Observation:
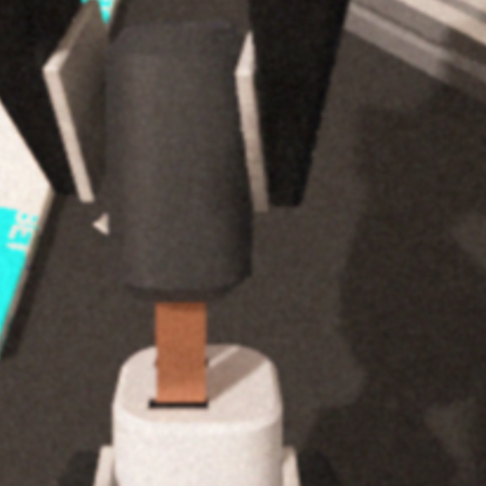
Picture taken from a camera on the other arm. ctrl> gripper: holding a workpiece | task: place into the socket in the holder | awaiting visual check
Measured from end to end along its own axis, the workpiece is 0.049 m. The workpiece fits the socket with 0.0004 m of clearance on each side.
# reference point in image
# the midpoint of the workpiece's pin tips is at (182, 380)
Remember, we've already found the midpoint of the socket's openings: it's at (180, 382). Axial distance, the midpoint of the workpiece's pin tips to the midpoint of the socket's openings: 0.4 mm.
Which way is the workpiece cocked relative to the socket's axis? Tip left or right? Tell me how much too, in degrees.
0.1 deg left
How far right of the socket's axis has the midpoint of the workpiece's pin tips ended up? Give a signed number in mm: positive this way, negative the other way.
0.3
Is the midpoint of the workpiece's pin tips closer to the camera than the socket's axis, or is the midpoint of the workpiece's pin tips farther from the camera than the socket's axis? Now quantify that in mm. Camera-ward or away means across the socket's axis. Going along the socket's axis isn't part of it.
0.1 mm closer
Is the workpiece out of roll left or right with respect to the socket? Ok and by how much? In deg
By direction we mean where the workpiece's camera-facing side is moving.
0.0 deg
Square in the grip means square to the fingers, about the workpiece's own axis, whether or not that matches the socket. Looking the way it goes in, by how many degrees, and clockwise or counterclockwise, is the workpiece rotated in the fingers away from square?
It's rotated 13.7° counterclockwise away from square.
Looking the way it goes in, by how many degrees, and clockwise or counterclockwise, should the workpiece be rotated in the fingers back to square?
It should be rotated 13.7° clockwise back to square.
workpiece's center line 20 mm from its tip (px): (182, 238)
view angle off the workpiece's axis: 65.2 deg
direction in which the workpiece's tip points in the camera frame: [0.00, 0.99, 0.12]
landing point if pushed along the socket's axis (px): (182, 382)
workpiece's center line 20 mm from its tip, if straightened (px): (181, 238)
